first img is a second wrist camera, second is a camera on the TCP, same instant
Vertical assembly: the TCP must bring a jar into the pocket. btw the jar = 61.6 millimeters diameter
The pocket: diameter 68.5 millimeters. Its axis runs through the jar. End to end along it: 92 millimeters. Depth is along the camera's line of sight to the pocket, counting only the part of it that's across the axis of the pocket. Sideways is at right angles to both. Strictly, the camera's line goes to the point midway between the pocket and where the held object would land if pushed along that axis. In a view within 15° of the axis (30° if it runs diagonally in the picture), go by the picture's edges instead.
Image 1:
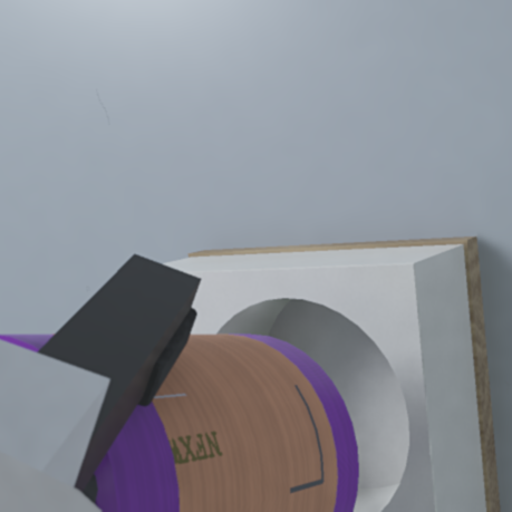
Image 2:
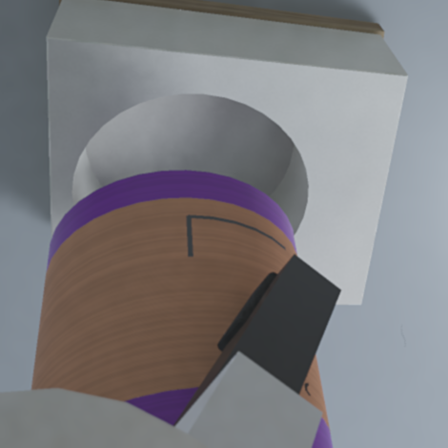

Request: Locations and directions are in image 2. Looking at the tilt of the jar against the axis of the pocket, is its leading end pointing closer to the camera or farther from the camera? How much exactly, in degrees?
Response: closer, 13°
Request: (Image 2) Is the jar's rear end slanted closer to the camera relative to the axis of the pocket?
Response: no
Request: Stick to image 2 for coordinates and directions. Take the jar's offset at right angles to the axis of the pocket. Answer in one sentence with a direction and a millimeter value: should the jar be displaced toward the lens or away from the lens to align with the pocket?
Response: It should be displaced 1.2 mm away from the lens.
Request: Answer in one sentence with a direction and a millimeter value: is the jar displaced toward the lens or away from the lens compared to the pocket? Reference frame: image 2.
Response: It is displaced 1.2 mm toward the lens.
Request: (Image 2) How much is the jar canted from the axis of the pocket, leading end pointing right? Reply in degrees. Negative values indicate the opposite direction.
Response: -1
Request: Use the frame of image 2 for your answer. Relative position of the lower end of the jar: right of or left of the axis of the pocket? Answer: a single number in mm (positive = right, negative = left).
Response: -5.3
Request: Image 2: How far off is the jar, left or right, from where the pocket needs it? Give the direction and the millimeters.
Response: 5.3 mm left
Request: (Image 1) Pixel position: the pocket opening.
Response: [296, 418]
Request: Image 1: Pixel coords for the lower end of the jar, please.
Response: [252, 461]
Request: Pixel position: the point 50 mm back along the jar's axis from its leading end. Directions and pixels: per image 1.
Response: [101, 494]
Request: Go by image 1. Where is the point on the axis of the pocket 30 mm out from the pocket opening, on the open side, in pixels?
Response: [235, 455]
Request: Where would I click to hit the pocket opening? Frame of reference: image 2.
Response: [196, 197]
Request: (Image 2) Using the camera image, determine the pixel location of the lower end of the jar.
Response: [178, 251]
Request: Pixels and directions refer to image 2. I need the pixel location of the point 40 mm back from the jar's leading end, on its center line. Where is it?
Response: [183, 375]
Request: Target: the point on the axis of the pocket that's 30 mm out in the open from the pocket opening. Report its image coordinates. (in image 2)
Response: [199, 251]
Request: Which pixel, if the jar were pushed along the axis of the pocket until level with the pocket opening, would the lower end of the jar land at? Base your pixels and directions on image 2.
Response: [178, 194]
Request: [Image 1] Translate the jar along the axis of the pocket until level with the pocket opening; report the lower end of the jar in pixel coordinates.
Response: [313, 422]
